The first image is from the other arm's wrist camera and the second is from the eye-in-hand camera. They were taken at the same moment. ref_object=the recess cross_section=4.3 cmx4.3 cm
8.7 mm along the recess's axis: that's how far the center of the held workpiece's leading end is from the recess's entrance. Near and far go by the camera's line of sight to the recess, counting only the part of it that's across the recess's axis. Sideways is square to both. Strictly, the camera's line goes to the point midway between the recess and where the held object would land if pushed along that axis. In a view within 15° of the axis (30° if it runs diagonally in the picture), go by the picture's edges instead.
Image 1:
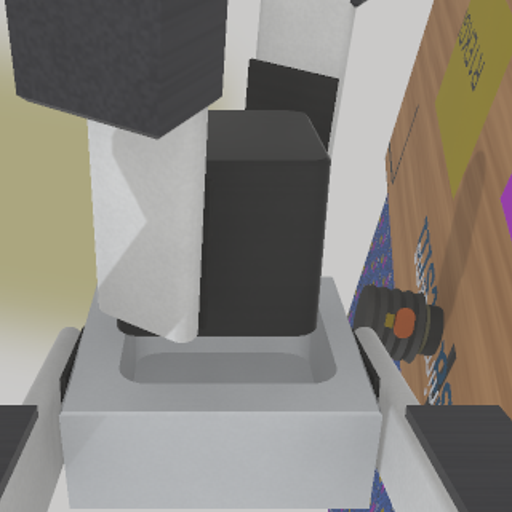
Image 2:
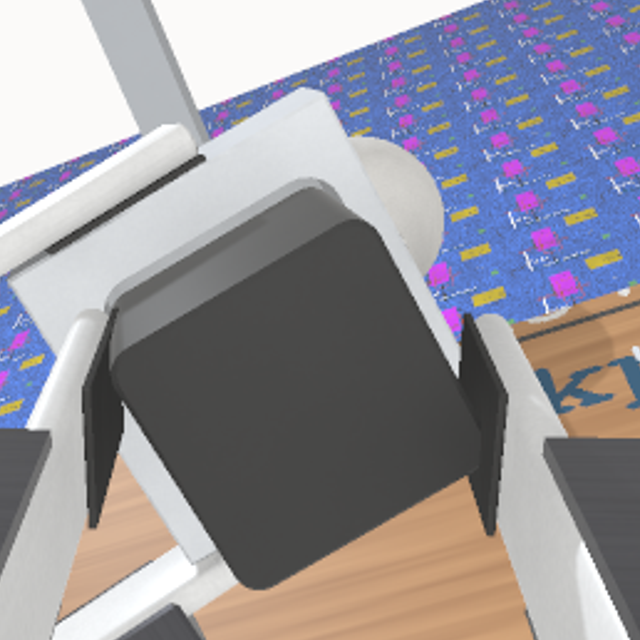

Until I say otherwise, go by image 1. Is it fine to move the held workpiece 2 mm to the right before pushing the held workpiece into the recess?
Yes. It's already straight, so go ahead.

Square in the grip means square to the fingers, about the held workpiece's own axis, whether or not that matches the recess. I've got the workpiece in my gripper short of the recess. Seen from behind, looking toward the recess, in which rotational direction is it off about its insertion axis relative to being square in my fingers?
Counter-clockwise

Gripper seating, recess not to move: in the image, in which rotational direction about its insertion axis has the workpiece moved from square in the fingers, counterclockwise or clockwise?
Counterclockwise
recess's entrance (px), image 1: (225, 329)
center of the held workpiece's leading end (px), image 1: (215, 293)
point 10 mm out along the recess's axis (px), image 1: (226, 287)
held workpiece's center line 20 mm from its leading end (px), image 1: (216, 202)
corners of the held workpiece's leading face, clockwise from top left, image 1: (135, 257), (293, 257), (314, 336), (119, 336)
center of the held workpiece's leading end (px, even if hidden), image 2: (271, 345)
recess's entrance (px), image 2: (270, 343)
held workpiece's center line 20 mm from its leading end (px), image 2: (290, 382)
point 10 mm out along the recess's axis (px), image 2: (279, 360)
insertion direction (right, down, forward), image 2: [-0.11, -0.25, 0.96]
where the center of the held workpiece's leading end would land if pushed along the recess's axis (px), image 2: (264, 332)
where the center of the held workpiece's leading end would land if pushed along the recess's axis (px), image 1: (215, 328)

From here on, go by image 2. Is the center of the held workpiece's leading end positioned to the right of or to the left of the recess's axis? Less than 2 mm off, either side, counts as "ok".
ok
